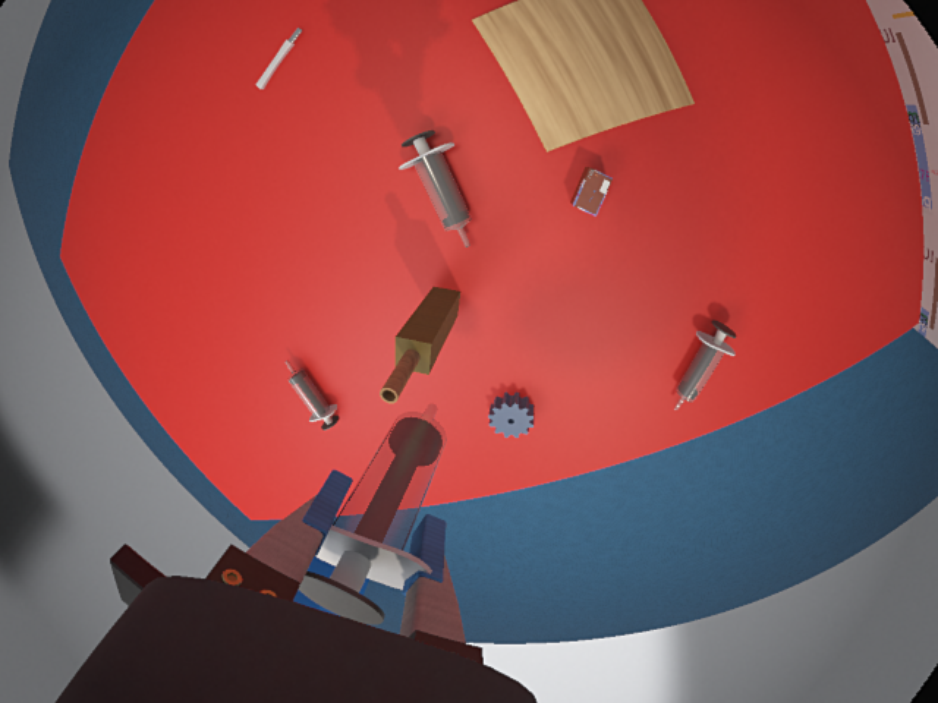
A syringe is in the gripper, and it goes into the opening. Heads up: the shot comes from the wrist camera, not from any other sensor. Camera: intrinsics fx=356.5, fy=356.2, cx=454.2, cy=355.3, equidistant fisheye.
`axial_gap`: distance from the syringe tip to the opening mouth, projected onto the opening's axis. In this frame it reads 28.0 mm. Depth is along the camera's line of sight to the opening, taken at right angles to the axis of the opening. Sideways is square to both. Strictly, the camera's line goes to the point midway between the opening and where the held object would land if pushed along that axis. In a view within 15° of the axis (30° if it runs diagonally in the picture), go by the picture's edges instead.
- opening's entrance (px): (388, 395)
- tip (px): (432, 407)
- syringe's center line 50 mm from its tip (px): (389, 494)
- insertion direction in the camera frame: [0.21, -0.51, 0.83]
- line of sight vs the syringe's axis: 40°
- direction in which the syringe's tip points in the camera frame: [0.24, -0.46, 0.86]
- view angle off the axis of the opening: 44°
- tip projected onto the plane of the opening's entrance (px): (447, 371)
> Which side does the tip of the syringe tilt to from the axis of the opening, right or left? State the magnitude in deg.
right, 3°
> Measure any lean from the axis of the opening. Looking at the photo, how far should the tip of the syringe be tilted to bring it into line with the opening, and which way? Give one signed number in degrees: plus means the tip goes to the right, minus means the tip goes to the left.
-3°
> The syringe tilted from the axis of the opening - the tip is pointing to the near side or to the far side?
far side
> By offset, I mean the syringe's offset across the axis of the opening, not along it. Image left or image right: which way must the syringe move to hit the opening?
Image left
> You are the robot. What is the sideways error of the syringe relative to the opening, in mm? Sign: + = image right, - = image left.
+21.5 mm
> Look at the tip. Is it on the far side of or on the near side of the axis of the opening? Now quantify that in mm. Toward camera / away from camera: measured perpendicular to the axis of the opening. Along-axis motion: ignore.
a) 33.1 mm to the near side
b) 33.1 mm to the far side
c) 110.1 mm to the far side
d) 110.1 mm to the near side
a
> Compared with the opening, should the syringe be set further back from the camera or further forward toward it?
Further back
